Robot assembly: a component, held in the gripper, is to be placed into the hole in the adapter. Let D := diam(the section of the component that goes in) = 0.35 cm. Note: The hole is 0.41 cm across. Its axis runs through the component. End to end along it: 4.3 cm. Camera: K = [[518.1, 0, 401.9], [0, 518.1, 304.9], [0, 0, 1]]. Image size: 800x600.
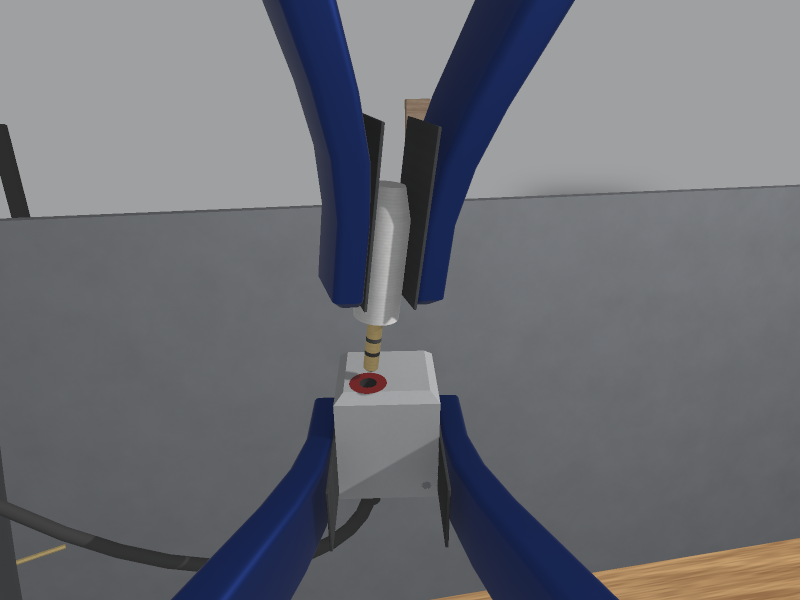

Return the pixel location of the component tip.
(370, 369)

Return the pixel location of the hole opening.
(368, 383)

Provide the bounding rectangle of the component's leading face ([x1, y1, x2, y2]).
[365, 366, 375, 371]

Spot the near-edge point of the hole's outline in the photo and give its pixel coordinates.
(368, 387)

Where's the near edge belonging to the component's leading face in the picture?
(370, 371)

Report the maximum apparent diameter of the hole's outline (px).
17 px

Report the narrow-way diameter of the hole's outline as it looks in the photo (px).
10 px

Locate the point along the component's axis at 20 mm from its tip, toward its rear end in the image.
(378, 290)

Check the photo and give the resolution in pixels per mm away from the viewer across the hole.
2.4

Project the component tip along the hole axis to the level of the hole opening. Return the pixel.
(370, 378)

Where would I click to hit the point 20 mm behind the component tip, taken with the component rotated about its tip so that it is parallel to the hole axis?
(368, 290)

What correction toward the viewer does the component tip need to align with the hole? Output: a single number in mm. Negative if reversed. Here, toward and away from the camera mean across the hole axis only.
2

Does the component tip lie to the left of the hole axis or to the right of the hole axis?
right

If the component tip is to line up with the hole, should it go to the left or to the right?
left

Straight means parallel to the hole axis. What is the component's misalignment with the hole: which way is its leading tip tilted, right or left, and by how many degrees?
Left, 6.6 degrees

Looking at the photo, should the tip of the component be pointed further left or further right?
It should be pointed further right.
